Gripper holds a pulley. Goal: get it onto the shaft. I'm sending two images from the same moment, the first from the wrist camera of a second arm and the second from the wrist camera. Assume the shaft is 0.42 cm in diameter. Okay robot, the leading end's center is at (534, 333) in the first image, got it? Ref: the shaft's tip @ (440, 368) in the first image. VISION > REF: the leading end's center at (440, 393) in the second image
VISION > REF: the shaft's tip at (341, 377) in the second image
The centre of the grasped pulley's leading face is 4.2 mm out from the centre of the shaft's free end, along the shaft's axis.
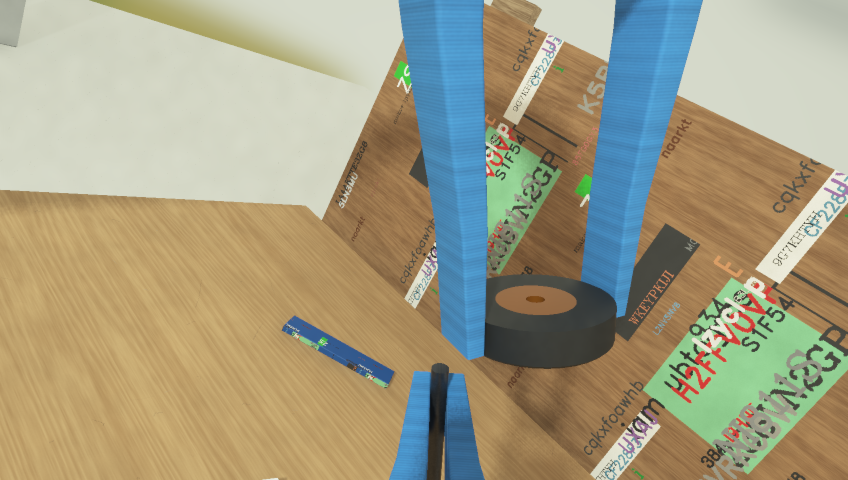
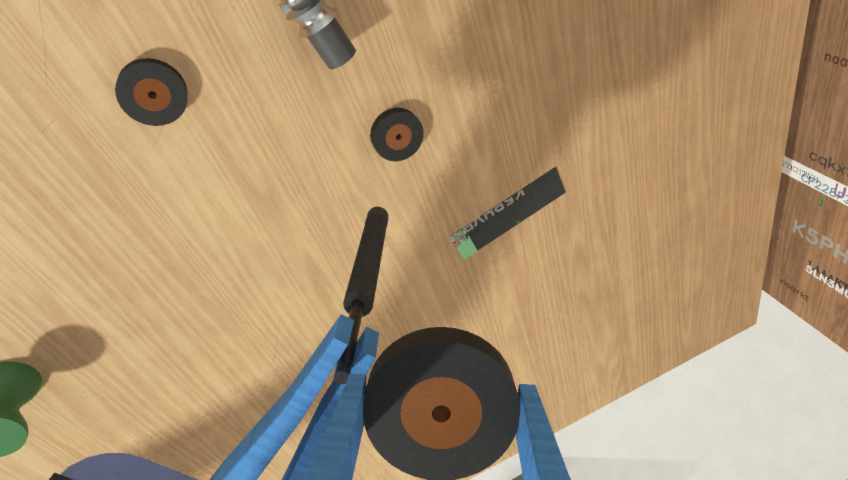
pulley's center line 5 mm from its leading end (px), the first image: (535, 314)
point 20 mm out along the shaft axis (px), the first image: (445, 291)
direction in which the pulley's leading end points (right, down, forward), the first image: [0.03, 0.96, 0.26]
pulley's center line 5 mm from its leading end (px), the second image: (441, 404)
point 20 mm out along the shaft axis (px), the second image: (329, 431)
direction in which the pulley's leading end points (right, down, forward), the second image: [0.01, -0.26, 0.97]
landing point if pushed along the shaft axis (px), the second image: (440, 383)
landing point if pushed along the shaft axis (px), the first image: (532, 347)

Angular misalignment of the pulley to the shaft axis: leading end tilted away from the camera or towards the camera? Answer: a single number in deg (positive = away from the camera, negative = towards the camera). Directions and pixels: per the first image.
-5

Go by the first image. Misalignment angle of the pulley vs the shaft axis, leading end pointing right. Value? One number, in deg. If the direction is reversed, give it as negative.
5

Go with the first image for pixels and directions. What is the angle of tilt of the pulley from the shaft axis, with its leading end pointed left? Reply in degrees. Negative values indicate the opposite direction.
-5

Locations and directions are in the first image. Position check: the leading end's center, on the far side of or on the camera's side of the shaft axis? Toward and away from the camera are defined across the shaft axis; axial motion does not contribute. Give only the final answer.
far side

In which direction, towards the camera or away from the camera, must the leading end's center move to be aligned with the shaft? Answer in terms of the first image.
towards
